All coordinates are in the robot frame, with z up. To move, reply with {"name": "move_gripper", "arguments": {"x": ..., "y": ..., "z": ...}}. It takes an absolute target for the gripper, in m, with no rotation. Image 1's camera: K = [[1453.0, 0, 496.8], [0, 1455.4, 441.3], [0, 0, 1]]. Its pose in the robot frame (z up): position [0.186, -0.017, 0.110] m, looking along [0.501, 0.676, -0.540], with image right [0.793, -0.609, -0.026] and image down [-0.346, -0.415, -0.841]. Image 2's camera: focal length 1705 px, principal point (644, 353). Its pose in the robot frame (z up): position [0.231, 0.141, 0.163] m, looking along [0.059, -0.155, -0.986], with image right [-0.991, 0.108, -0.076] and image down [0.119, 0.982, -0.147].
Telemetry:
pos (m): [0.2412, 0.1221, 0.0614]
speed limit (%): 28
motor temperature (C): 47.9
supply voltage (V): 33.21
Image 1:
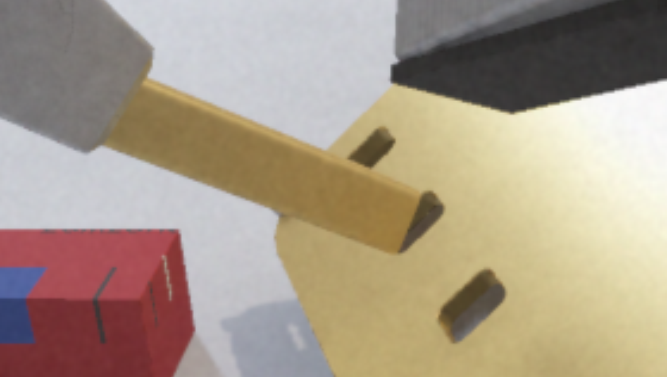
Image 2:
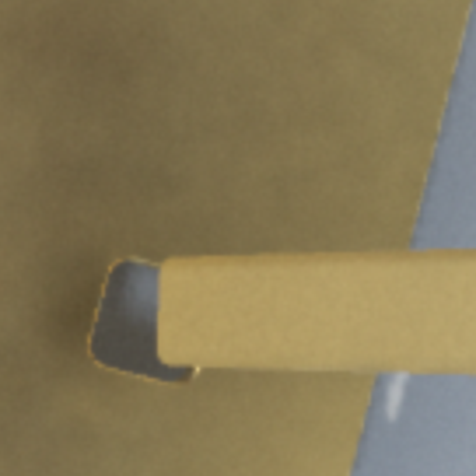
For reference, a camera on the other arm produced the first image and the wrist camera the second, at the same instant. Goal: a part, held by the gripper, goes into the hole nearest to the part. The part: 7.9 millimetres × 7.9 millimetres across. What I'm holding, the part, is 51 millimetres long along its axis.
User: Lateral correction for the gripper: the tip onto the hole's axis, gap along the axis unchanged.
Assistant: {"name": "move_gripper", "arguments": {"x": 0.2404, "y": 0.1227, "z": 0.0607}}
